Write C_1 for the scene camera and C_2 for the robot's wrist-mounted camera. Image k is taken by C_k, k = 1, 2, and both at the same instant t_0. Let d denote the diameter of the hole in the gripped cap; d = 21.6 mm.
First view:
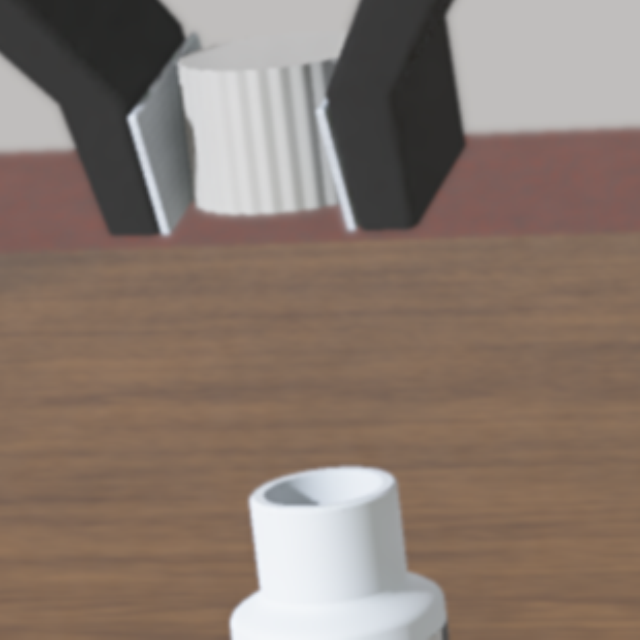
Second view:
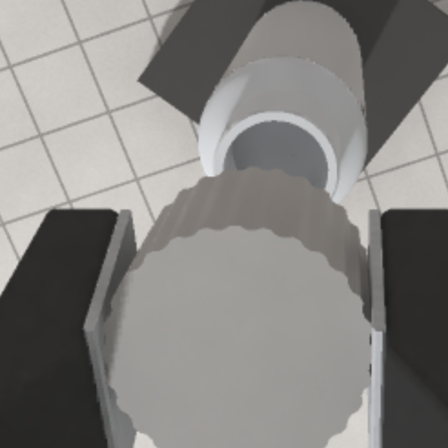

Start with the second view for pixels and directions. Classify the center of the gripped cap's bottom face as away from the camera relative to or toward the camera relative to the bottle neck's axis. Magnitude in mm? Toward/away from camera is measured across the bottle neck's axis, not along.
Toward, 0.1 mm
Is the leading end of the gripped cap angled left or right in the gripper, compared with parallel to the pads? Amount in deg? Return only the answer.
0 deg
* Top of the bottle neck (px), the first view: [323, 488]
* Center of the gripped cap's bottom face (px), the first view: [291, 191]
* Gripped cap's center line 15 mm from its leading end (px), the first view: [279, 83]
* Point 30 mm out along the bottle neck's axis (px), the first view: [298, 277]
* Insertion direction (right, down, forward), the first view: [0.09, 0.98, 0.18]
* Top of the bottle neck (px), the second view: [275, 171]
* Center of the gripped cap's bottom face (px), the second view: [255, 275]
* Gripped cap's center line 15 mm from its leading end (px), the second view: [242, 333]
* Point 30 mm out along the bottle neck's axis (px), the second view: [259, 239]
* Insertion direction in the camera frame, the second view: [0.00, -0.26, 0.97]
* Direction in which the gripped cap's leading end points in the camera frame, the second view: [0.00, -0.26, 0.97]
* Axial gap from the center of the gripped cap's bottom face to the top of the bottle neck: 42.1 mm
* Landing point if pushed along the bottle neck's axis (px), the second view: [279, 171]
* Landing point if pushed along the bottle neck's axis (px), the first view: [327, 488]
